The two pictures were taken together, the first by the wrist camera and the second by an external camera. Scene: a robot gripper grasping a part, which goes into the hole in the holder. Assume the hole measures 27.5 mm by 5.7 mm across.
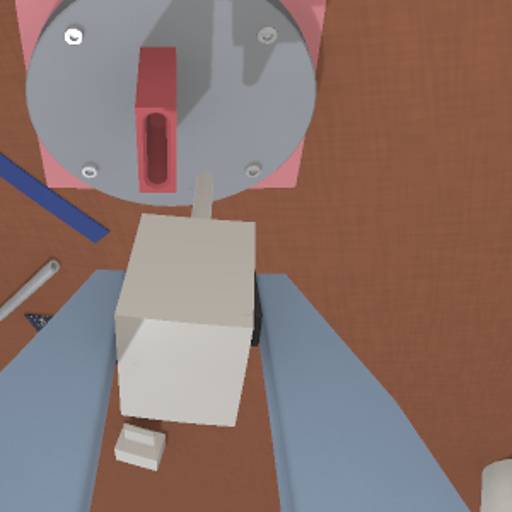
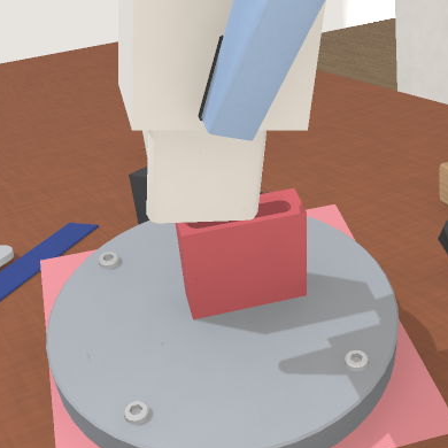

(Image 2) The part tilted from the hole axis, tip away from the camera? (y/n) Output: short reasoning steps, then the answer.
If it were straight, the part would be seen about 52° from end-on
It's seen about 61° from end-on
Its tail end leans 61 - 52 = 9° away from the camera, so its tip points towards the camera
So: no

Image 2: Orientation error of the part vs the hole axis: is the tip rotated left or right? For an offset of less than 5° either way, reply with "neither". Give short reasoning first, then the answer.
Tip at (202, 217)
30 mm back along its center line: (211, 95)
If it were straight, that would be at (189, 104)
The difference has a component of 21.7 px right
At about 4.74 px/mm, that's 21.7 / 4.74 = 4.6 mm
Its tail end leans asin(4.6 / 30) = 9° that way, so its tip points left
So: left

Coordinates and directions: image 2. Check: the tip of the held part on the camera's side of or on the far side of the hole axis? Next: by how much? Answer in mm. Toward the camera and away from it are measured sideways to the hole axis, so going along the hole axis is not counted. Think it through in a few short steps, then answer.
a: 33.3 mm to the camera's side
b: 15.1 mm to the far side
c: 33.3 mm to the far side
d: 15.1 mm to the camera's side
Image 2: tip at (202, 217), hole at (239, 211)
Image 1: tip at (203, 207), hole at (156, 152)
Let g be the gap along the axis, d the offset away from image 2's camera, and s the offset to the right in image 2
s ≈ -9.2 mm
In image 2 it looks -0.8 mm out along the axis: 0.79 g + 0.61 d + 0.02 s = -0.8
In image 1 it looks 13.8 mm across the axis (right is positive): -0.99 d + 0.12 s = 13.8
Solving: g = 10.8 mm, d = -15.1 mm
So: d

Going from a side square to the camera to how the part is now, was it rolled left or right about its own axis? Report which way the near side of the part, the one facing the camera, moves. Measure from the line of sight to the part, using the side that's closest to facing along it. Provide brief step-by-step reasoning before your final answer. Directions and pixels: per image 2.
Across its tip, its midline runs from (150, 218) to (253, 215)
Square to the camera, that would run from (150, 213) to (254, 221)
So it's rolled about 13° right
So: right

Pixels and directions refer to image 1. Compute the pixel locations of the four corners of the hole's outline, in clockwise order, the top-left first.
(145, 115), (166, 115), (167, 185), (148, 185)

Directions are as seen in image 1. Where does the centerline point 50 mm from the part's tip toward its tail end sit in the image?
(185, 343)

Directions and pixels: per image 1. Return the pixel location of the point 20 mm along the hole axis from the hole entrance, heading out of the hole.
(155, 204)

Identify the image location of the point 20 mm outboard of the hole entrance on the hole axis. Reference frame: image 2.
(235, 146)

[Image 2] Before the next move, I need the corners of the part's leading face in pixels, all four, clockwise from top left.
(149, 214), (250, 211), (255, 219), (151, 223)

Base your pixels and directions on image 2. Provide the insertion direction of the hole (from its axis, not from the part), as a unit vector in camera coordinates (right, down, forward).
[0.01, 0.74, 0.68]

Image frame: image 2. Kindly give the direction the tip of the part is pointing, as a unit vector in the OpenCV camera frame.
[-0.13, 0.83, 0.54]

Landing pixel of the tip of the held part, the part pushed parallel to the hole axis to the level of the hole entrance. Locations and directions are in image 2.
(206, 251)

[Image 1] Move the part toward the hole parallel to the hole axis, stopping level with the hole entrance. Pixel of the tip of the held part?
(202, 181)

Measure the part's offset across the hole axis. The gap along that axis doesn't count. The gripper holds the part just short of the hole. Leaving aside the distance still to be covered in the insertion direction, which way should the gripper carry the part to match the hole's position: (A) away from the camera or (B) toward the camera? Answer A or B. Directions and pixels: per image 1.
B

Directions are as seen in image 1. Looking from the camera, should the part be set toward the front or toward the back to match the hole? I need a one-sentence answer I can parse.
It should be set toward the front.
